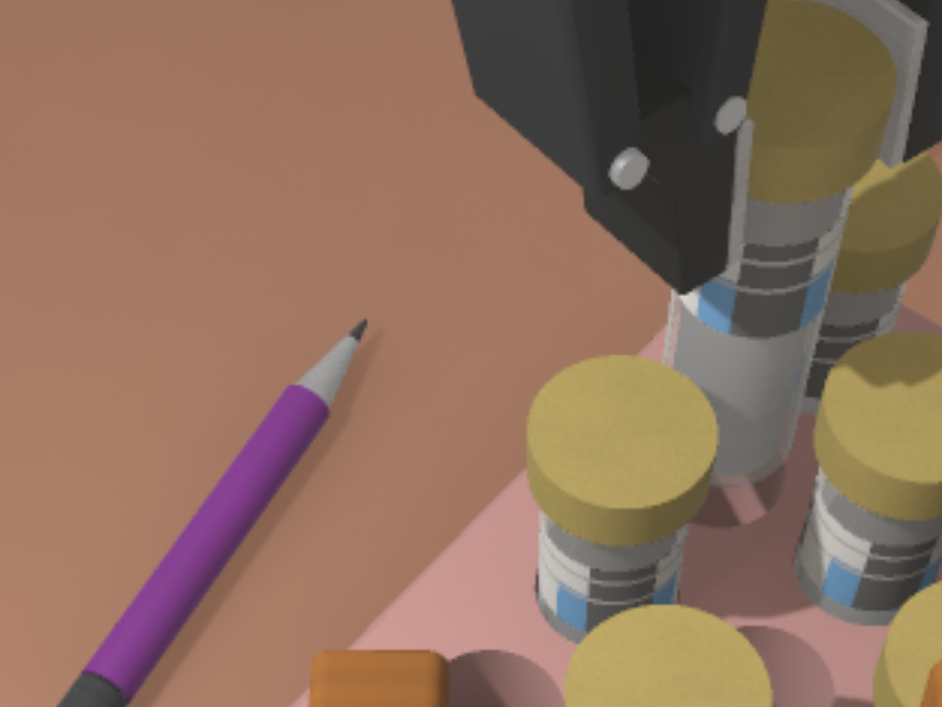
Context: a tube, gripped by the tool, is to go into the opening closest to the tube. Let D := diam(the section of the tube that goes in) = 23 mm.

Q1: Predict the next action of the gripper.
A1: It's lined up and straight, so push it straight in.
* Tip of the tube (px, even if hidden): (723, 434)
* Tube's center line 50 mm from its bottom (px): (762, 217)
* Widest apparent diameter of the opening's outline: 140 px
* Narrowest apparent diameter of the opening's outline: 113 px
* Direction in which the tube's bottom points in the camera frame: [-0.03, 0.48, 0.88]
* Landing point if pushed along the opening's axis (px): (716, 470)
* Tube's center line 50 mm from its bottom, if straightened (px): (761, 218)
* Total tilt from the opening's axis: 0°
